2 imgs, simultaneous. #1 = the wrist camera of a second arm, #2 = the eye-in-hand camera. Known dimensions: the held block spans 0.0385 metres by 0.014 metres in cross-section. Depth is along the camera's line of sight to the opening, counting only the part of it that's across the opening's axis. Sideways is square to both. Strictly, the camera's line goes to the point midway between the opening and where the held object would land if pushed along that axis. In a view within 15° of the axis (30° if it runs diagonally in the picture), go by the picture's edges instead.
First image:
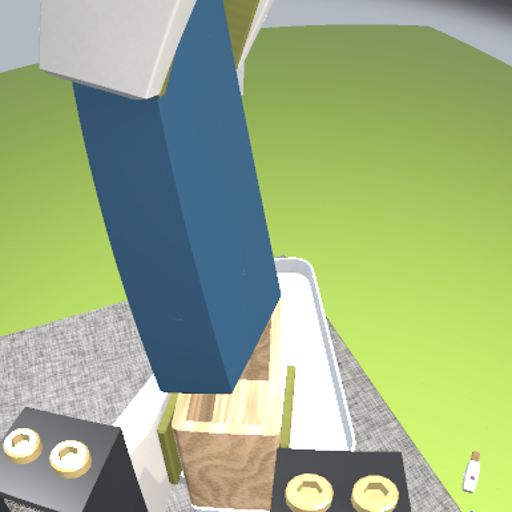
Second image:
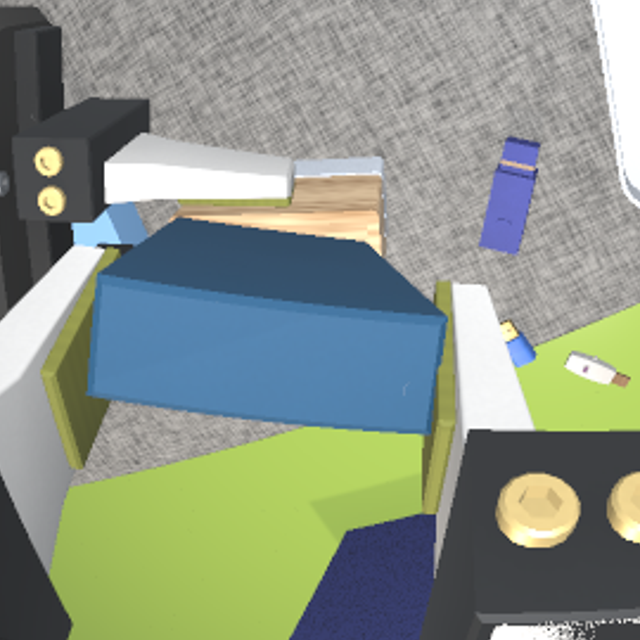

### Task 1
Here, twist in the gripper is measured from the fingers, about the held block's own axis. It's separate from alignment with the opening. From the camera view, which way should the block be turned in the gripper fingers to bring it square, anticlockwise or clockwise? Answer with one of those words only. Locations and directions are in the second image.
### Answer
anticlockwise

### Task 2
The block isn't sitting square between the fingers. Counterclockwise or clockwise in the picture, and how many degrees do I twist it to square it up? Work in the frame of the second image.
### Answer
Counterclockwise, 3°

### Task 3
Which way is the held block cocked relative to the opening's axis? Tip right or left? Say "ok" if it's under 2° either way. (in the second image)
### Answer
left

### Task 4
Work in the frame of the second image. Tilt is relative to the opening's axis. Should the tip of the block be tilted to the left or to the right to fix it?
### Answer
The tip should be tilted to the right.

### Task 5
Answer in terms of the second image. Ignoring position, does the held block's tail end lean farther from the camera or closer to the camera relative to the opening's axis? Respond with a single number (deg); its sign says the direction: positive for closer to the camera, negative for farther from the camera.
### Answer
16

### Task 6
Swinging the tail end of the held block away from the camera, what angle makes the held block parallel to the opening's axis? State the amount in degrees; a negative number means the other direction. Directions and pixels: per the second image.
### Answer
16

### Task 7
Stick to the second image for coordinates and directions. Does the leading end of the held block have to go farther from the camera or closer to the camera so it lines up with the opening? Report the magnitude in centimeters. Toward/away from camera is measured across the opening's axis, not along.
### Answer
farther, 0.03 cm

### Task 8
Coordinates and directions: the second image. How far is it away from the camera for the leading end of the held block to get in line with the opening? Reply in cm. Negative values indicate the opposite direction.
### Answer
0.03

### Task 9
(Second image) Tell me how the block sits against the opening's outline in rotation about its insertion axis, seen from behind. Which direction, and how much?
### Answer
Clockwise, 11 degrees

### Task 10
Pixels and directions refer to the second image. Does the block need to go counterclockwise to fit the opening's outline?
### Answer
Yes
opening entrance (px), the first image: (235, 352)
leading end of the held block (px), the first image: (230, 341)
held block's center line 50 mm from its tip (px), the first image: (172, 96)
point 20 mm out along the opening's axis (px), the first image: (231, 273)
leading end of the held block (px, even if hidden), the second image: (267, 262)
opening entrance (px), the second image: (275, 259)
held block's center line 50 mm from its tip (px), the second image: (266, 312)
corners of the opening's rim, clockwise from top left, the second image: (180, 227), (367, 221), (371, 289), (189, 292)
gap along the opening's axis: 0.40 cm
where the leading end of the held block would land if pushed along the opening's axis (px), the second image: (270, 255)
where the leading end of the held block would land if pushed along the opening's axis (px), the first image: (231, 355)

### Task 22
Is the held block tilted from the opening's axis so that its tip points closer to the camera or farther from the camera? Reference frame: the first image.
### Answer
closer

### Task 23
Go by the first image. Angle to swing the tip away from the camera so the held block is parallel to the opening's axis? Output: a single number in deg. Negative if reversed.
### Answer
12

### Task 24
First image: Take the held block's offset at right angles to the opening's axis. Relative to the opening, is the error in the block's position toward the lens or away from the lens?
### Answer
Toward the lens

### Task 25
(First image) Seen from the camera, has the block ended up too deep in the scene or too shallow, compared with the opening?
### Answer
Too shallow
